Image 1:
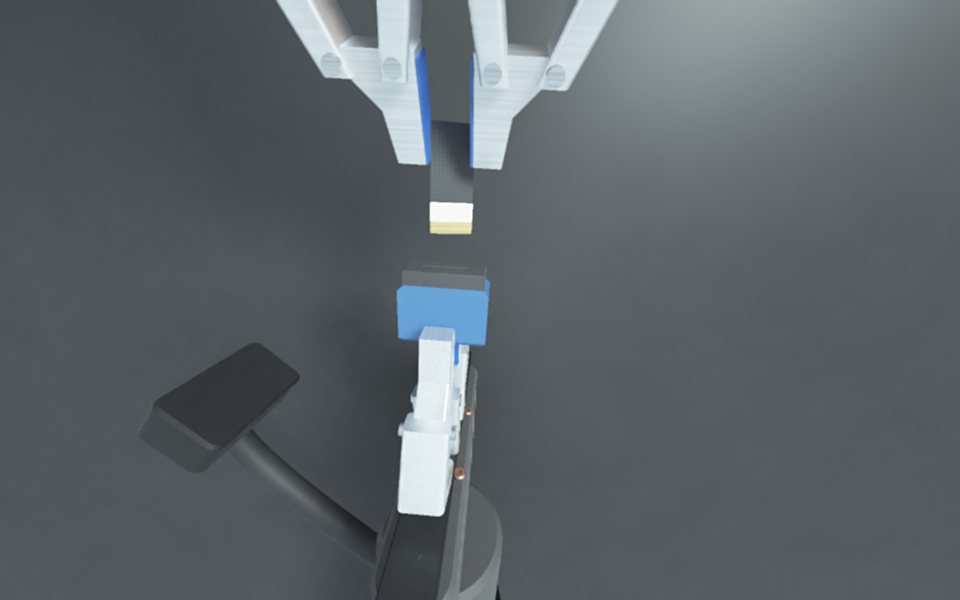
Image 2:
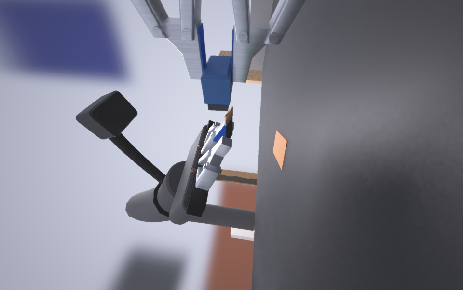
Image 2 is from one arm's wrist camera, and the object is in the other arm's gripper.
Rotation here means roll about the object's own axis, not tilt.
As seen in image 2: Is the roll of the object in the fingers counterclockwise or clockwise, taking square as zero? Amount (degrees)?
19° clockwise
